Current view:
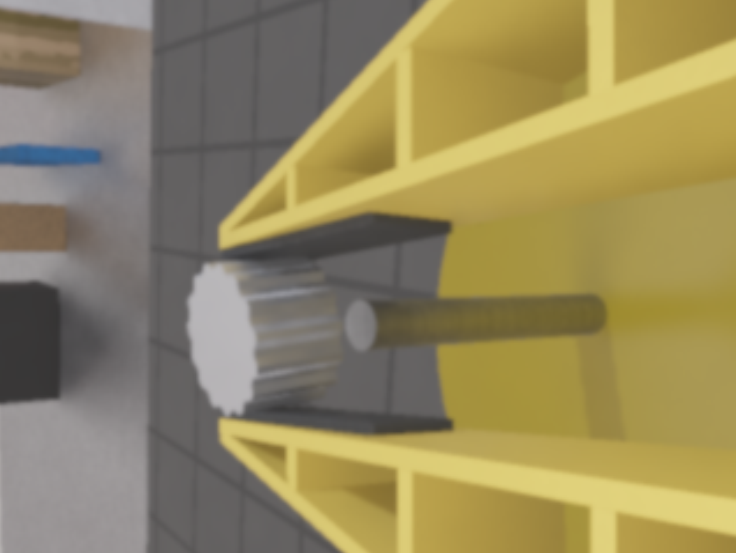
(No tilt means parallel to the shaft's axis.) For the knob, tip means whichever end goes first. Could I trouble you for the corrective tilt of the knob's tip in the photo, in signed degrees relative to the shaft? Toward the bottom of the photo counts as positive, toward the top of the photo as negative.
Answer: +5°
